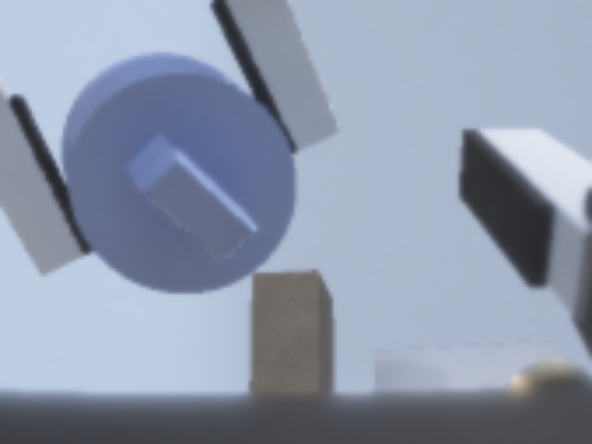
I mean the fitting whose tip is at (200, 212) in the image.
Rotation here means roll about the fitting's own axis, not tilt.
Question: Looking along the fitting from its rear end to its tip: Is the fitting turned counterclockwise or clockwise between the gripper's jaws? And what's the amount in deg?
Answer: clockwise, 20 deg

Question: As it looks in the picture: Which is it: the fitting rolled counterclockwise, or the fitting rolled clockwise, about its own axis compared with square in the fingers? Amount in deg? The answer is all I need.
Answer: counterclockwise, 20 deg
